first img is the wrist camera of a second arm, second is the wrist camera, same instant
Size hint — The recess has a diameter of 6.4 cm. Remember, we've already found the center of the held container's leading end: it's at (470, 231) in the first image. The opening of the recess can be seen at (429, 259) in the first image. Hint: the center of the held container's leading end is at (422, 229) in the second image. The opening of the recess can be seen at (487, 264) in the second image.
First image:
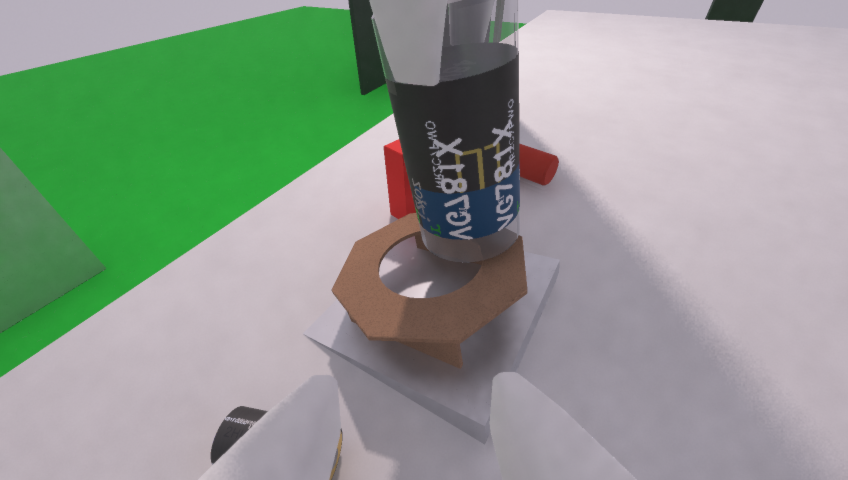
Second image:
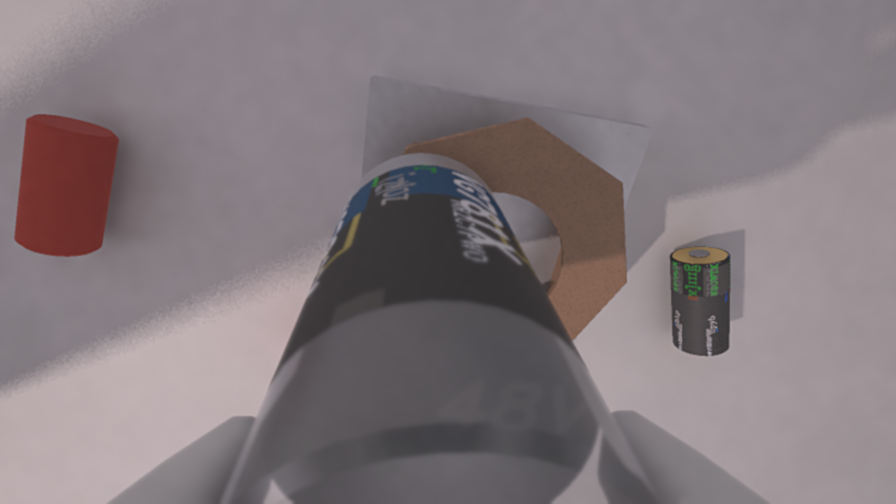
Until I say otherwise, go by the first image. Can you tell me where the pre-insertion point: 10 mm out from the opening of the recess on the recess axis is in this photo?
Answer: (427, 246)

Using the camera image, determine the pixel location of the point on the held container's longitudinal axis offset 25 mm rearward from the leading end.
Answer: (466, 198)

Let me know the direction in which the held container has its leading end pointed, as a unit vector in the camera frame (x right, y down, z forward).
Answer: [0.17, 0.77, 0.62]

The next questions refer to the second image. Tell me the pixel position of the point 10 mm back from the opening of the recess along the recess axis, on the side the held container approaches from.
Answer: (490, 276)

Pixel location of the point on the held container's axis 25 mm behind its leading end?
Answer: (423, 258)

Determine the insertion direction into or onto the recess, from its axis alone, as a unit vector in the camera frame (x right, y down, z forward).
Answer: [-0.03, -0.44, 0.90]

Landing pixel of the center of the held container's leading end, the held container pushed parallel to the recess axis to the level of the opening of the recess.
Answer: (422, 226)

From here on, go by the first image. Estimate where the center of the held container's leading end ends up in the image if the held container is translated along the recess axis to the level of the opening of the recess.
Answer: (470, 235)

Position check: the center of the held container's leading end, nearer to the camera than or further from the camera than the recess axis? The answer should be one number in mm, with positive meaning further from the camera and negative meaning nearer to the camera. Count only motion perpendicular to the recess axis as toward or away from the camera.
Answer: 17.7

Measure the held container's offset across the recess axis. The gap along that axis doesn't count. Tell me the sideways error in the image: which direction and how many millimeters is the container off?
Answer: Right, 27.4 mm

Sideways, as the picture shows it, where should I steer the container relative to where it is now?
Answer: Further left

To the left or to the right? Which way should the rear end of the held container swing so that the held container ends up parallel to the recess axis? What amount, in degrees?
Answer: 1° right

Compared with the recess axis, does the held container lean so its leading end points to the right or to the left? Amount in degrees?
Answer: 1° right

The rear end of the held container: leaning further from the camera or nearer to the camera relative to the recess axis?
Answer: Nearer
